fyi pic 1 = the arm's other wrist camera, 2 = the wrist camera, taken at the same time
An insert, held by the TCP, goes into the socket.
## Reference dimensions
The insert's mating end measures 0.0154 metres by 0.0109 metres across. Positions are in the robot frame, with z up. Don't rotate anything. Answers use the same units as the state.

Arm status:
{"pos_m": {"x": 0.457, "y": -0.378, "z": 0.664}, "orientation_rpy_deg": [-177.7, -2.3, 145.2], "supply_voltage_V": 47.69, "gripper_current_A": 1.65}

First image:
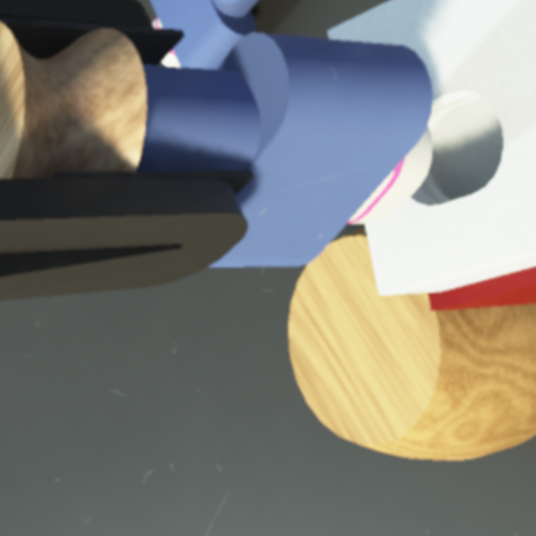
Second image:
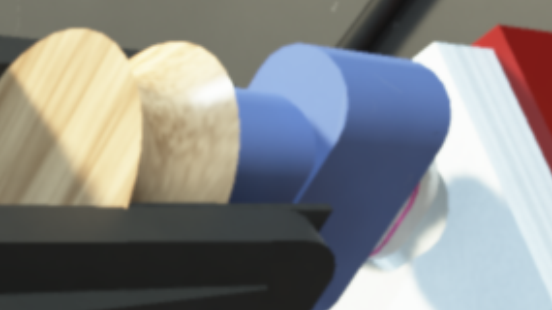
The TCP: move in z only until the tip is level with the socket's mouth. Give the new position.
{"x": 0.457, "y": -0.378, "z": 0.659}
